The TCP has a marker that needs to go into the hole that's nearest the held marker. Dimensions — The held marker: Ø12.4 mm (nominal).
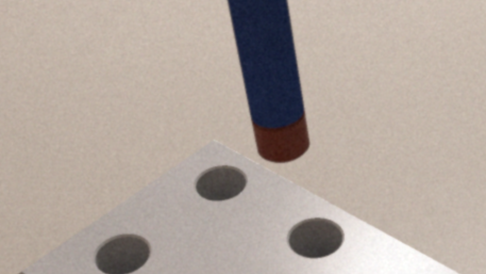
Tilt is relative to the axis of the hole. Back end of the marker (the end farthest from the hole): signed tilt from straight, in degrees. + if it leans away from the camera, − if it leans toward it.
2°

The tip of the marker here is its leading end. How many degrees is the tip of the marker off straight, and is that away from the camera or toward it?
2°, toward the camera

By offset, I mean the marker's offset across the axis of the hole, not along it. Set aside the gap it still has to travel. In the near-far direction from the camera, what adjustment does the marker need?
Move it nearer the camera.

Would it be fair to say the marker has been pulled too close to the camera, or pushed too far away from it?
pushed

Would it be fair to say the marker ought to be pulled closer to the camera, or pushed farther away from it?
pulled

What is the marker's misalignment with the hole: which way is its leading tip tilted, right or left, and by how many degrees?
Right, 4 degrees

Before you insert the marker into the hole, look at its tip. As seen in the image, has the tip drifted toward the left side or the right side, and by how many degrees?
The right side, 4 degrees

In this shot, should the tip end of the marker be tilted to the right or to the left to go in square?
It should be tilted to the left.

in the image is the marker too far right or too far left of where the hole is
too far left

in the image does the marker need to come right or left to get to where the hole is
right

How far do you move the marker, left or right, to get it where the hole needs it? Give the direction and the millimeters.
5.6 mm right
